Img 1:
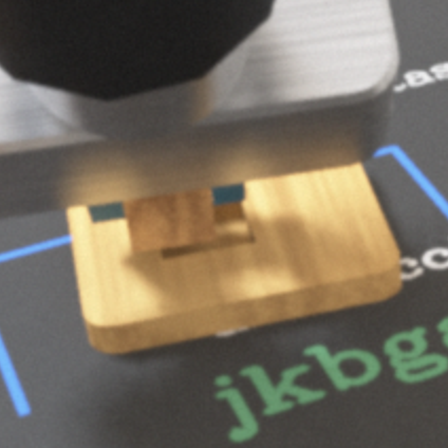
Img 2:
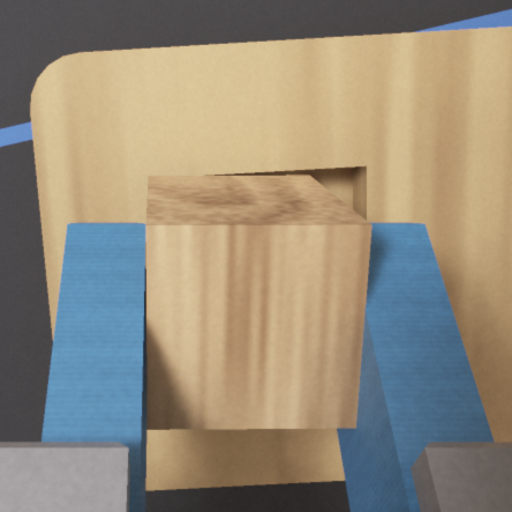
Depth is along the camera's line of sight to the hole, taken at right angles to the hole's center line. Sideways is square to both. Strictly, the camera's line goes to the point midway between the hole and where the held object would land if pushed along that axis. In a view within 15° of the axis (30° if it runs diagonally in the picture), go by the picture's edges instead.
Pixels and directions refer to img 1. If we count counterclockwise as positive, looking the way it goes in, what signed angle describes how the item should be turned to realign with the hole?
3°

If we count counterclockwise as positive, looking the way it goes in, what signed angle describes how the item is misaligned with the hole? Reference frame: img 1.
-3°

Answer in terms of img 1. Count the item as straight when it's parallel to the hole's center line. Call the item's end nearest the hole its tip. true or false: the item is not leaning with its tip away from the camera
false

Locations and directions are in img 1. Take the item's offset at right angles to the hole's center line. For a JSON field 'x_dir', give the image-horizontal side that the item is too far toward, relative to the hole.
left

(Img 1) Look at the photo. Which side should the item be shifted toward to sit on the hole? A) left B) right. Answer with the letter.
B

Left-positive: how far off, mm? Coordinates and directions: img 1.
9.4 mm
